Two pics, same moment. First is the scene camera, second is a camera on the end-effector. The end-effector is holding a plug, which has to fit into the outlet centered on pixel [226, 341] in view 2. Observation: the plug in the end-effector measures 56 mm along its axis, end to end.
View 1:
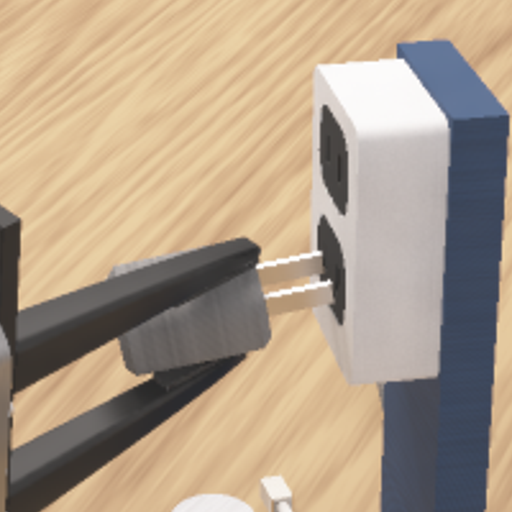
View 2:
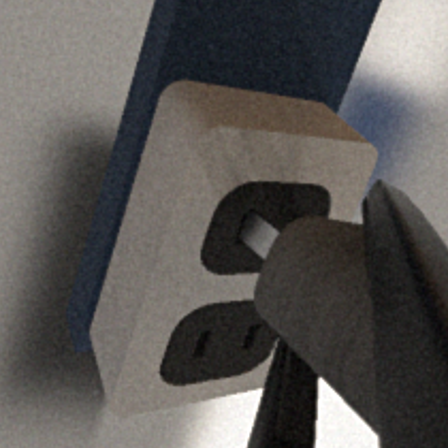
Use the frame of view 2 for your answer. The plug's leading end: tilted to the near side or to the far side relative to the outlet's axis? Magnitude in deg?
far side, 5°
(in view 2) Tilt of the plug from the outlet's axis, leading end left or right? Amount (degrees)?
left, 9°
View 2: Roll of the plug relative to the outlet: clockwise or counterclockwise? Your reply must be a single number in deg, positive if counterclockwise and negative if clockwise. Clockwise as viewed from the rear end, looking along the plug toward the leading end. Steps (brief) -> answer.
Across its leading end, its midline runs from (264, 239) to (274, 212)
Matched to the outlet, that would run from (266, 239) to (273, 212)
So it's rolled about 9° clockwise
So: -9
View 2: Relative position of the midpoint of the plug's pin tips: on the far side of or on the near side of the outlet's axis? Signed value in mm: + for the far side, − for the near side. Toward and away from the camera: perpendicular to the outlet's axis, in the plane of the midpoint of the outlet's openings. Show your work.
View 2: leading end at (269, 225), outlet at (226, 341)
View 1: leading end at (328, 276), outlet at (333, 159)
Let g be the gap along the axis, d the offset away from view 2's camera, and s the offset to the right in view 2
s ≈ 20.9 mm
In view 2 it looks -16.0 mm out along the axis: 0.79 g + 0.61 d - 0.05 s = -16.0
In view 1 it looks 30.1 mm across the axis (down is positive): -0.97 d + 0.26 s = 30.1
Solving: g = 0.7 mm, d = -25.4 mm
So: -25.4
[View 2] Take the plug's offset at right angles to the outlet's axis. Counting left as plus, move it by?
20.9 mm
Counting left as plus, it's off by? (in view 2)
-20.9 mm
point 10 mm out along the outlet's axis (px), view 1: (294, 163)
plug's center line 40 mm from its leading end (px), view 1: (177, 309)
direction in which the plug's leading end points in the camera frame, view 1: [0.98, -0.21, -0.03]
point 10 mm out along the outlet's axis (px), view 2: (243, 374)
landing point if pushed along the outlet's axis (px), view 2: (267, 223)
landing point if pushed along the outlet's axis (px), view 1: (331, 276)
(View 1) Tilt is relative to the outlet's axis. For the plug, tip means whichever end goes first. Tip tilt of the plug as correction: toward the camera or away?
As correction, the tip should be tilted 8° away from the camera.
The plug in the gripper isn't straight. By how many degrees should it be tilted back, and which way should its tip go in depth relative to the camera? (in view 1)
8°, tip away from the camera
